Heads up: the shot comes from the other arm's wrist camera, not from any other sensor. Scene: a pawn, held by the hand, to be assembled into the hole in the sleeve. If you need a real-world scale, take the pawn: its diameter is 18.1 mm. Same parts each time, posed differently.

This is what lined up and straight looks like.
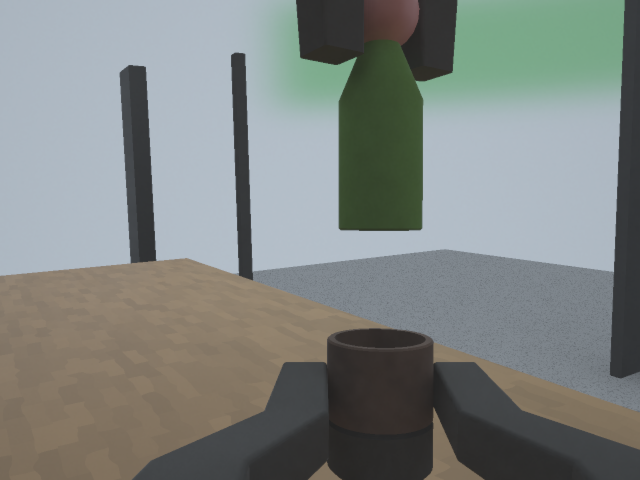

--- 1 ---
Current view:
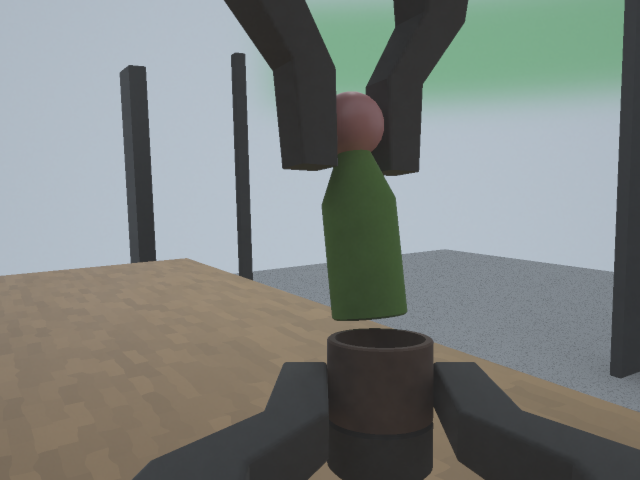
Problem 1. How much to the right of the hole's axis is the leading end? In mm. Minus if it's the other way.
-2.3
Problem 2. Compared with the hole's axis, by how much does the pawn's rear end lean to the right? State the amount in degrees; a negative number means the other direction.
-5.8
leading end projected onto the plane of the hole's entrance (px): (369, 327)
